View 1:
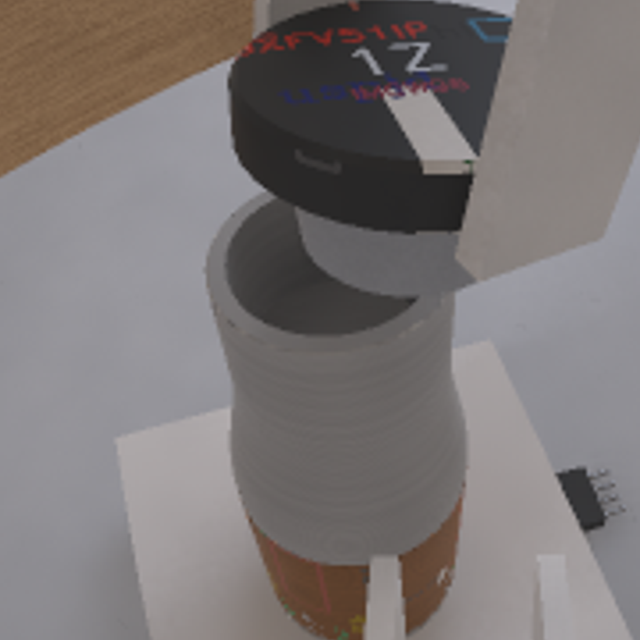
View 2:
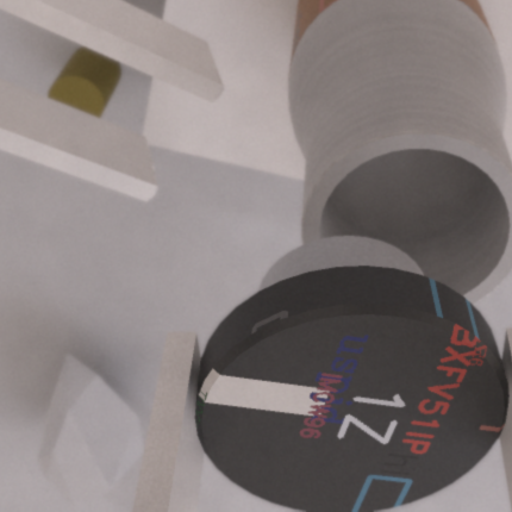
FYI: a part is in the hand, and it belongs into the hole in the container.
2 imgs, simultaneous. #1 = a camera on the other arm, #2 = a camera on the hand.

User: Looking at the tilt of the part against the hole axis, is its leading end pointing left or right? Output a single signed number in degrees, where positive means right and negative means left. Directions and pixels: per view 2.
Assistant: -3.2

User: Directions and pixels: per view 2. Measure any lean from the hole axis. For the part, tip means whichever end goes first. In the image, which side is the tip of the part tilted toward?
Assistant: Left
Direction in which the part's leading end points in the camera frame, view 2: [-0.07, -0.59, 0.81]

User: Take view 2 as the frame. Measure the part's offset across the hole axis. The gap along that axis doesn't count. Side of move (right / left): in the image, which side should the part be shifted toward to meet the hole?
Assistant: Right

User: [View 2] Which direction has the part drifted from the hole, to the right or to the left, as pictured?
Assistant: It has drifted to the left.
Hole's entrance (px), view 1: [330, 253]
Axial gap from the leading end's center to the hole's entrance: 12.9 mm
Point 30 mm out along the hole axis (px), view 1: [319, 97]
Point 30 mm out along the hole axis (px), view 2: [428, 342]
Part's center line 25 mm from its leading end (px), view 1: [417, 69]

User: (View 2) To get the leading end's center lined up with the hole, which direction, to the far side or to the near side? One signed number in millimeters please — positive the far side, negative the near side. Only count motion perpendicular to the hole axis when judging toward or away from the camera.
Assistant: -4.8

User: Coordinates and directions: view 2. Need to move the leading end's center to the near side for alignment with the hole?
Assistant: Yes
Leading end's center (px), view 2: [342, 302]
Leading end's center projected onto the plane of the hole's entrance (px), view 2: [342, 259]
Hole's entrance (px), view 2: [414, 232]
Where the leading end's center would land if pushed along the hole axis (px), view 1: [404, 289]
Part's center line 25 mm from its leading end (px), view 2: [354, 420]
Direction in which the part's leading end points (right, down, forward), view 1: [-0.10, 0.63, 0.77]
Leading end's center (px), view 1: [405, 227]
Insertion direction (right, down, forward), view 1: [-0.06, 0.54, 0.84]

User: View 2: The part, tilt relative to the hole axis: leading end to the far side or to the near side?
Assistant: Near side

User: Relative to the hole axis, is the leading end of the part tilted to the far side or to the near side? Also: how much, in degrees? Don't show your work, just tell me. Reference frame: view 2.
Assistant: Near side, 5.8°
